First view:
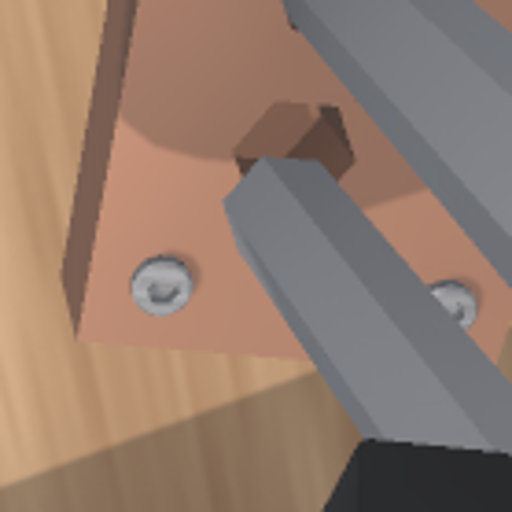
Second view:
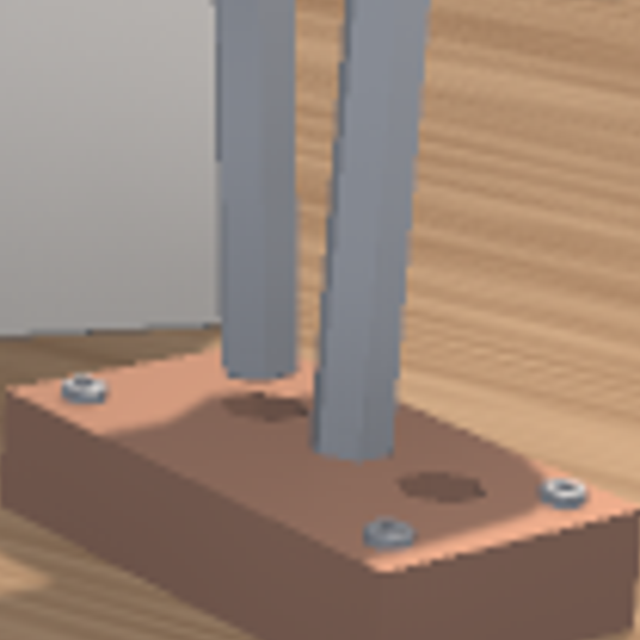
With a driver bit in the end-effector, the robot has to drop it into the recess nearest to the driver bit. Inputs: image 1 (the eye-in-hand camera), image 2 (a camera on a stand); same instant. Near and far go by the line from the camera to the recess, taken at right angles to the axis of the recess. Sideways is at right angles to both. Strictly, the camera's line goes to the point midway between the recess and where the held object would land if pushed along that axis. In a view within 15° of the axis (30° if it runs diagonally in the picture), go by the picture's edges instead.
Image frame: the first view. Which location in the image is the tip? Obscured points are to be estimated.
x=275, y=203
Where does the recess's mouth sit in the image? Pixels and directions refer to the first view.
x=294, y=156
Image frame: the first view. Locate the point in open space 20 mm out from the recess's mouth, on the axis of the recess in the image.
x=369, y=270
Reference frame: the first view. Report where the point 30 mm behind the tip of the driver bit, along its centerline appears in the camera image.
x=441, y=421
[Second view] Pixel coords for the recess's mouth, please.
x=264, y=406
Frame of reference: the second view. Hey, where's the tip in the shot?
x=260, y=370
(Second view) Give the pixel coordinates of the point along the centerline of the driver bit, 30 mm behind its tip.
x=255, y=76
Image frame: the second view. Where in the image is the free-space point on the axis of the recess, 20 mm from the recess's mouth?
x=280, y=209
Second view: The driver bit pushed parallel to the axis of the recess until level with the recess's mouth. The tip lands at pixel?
x=258, y=396
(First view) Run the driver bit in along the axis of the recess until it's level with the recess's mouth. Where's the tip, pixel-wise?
x=267, y=189
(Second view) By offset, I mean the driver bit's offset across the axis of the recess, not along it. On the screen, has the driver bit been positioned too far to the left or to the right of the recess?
It has been positioned too far to the left.
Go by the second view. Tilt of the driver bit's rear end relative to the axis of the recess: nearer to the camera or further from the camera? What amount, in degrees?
nearer, 3°
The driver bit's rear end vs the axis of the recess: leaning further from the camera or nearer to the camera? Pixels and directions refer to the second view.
nearer
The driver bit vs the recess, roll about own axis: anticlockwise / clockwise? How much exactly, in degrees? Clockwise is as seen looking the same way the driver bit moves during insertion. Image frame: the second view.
clockwise, 1°
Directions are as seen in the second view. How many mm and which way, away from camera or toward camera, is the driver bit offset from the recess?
2.9 mm away from the camera.
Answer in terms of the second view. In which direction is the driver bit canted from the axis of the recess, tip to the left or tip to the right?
right
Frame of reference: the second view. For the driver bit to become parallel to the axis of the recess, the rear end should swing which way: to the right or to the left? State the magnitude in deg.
right, 5°
